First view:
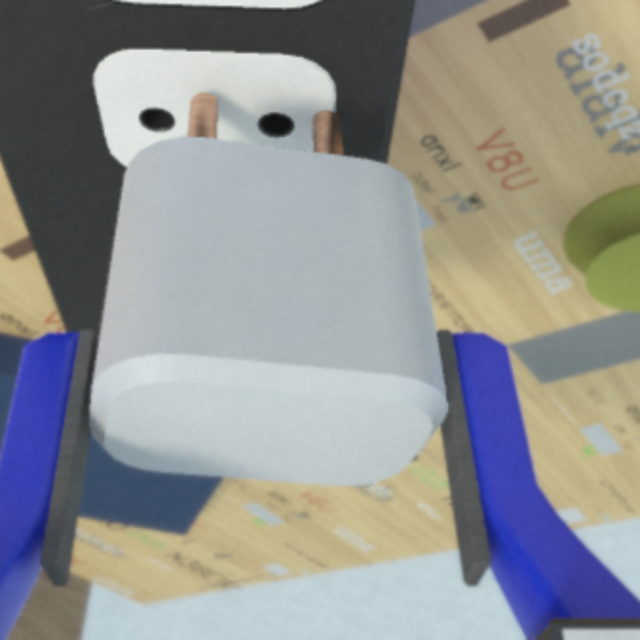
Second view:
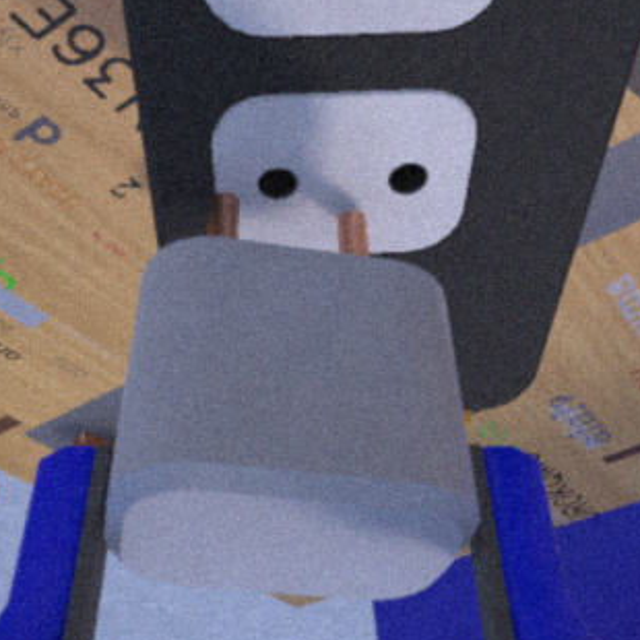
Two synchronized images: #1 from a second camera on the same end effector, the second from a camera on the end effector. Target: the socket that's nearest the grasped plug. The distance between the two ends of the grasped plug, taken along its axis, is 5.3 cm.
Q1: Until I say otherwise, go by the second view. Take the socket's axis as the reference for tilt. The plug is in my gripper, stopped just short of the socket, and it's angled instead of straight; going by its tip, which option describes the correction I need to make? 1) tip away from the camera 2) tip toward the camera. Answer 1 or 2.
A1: 1

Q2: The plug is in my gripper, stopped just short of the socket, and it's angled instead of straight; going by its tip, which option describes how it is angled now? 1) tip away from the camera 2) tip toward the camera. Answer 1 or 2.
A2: 2

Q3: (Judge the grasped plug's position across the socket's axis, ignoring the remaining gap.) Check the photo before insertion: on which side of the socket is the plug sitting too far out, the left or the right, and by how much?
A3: The left, 8 mm

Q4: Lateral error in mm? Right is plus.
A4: -8 mm

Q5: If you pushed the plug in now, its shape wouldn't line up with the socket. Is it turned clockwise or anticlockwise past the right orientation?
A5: It's turned clockwise past it.

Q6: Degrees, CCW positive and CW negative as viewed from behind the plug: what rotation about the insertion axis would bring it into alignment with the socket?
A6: 11°

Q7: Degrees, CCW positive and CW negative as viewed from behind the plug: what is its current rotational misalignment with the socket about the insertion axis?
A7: -11°

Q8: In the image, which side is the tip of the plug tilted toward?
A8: Right

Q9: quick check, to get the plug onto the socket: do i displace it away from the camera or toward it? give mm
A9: toward the camera, 3 mm

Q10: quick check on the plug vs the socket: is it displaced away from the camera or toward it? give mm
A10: away from the camera, 3 mm

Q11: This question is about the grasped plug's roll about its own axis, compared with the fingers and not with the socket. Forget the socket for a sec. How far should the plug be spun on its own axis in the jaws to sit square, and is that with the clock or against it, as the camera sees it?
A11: 11 degrees against the clock

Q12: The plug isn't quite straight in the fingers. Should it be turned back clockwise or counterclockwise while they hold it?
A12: It should be turned back counterclockwise, 11 degrees.
